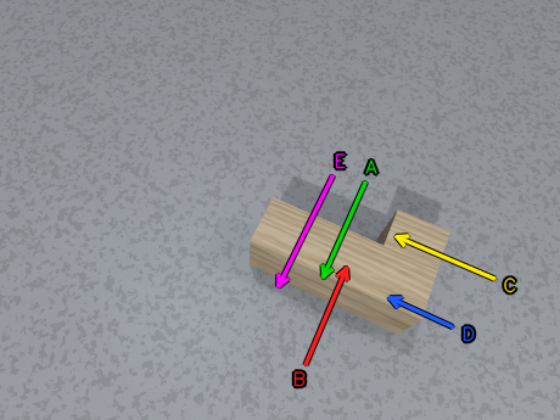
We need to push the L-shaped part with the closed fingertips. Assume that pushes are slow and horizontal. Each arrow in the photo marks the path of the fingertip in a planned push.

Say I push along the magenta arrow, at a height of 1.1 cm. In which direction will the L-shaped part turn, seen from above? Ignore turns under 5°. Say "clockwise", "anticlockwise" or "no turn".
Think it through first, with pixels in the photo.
The push goes from (332, 176) to (278, 285).
In the photo, it goes mostly down.
The center of mass is at (350, 263). Projected to the push's height, it's at (348, 267).
The push's line passes left of the center of mass.
Pushing down, left of the center of mass, turns it counterclockwise.
Answer: anticlockwise
